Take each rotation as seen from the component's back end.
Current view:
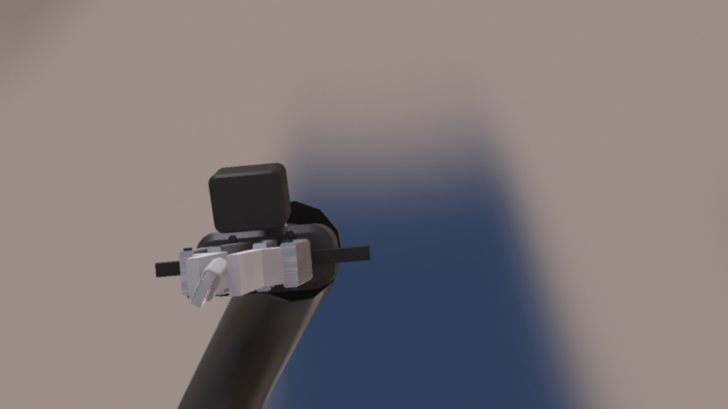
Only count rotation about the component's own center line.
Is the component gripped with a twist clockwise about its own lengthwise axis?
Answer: no
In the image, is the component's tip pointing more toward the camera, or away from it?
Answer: toward
